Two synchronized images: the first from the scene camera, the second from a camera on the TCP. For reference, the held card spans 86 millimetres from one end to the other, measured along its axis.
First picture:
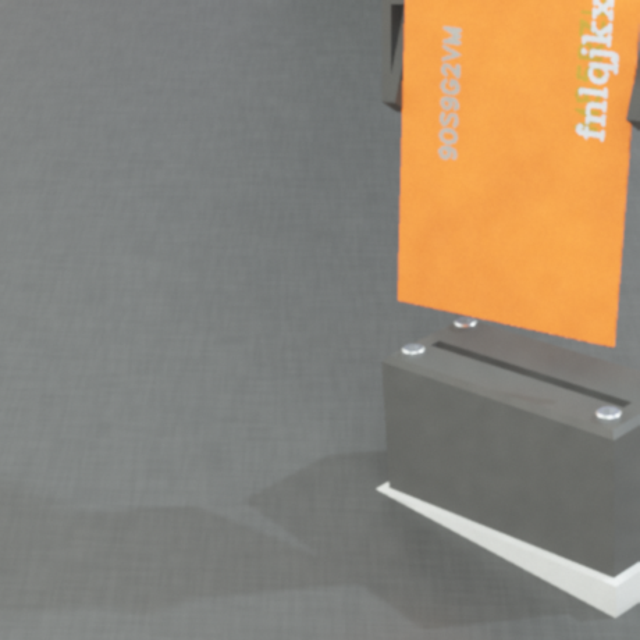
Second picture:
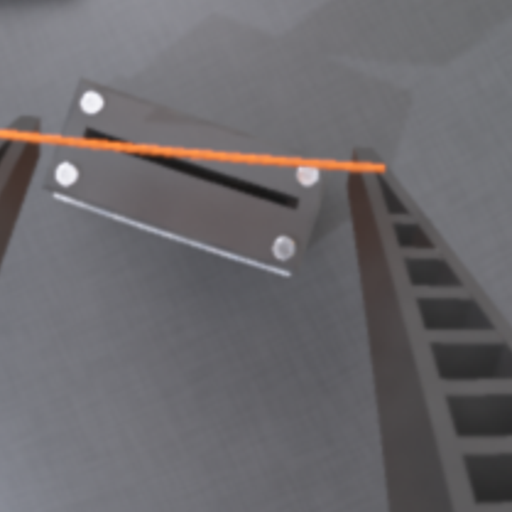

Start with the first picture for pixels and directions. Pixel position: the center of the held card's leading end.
(502, 322)
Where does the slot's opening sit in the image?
(526, 372)
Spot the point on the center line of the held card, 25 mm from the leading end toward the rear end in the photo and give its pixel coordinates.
(507, 220)
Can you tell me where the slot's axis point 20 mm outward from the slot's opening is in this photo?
(524, 293)
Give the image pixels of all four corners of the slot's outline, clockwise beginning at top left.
(430, 345), (438, 340), (632, 402), (623, 407)
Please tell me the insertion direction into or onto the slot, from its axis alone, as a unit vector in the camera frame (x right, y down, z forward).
[0.12, 0.89, 0.44]
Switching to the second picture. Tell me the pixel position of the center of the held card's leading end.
(210, 157)
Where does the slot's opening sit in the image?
(190, 169)
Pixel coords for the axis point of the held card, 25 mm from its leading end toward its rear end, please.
(204, 156)
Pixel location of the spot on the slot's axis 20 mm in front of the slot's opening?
(189, 164)
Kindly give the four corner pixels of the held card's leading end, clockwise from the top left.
(102, 145), (320, 164), (320, 168), (101, 149)
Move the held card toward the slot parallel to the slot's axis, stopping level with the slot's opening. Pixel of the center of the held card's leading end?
(209, 161)
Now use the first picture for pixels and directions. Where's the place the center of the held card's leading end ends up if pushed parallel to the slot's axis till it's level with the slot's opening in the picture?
(503, 373)
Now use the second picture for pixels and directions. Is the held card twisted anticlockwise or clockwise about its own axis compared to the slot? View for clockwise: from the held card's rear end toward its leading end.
anticlockwise
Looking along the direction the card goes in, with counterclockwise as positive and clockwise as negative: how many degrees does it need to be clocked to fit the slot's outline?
-13°
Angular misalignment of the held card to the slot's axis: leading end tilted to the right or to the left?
right
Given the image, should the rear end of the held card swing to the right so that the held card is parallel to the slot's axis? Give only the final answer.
yes
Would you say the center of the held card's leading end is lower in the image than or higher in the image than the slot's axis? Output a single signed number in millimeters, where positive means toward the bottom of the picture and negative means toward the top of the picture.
-2
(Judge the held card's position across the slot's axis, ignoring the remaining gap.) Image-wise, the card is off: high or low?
High
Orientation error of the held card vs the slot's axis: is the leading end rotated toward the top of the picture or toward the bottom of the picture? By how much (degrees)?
3° up
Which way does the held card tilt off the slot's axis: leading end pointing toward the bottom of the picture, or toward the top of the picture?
up
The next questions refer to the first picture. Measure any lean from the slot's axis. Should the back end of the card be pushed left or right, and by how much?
Left, 4°
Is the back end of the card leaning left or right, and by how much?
Right, 4°
